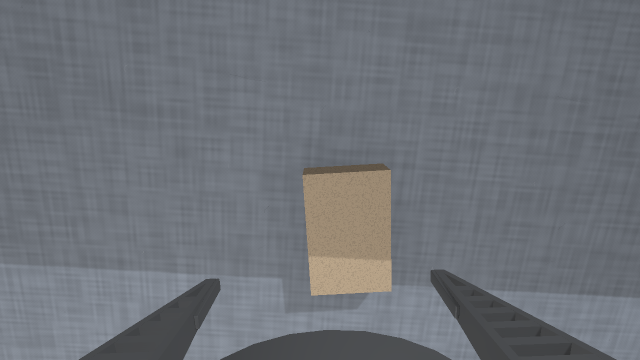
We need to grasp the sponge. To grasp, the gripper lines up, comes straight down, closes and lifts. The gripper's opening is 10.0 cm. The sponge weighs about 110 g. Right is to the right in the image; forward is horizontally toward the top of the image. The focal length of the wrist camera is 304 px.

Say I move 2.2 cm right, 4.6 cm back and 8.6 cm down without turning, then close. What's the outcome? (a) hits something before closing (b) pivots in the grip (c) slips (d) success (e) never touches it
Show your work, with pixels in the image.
Open fingertips: [287, 275] and [414, 269]
Their height above the table: 0.6 cm
Way in: clear.
The fingers overlap it by 1.9 cm from their tips.
Width at the pads: 5.8 cm
Once gripped, the pads press on it head-on.
Weight: about 110 g
Center of mass: [347, 228], 3.9 cm horizontally from the middle of where it's gripped
The pads can hold that.
Answer: d

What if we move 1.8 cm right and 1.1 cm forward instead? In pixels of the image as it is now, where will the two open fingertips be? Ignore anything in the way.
[256, 263] and [470, 254]

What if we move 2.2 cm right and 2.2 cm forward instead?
[264, 239] and [482, 230]
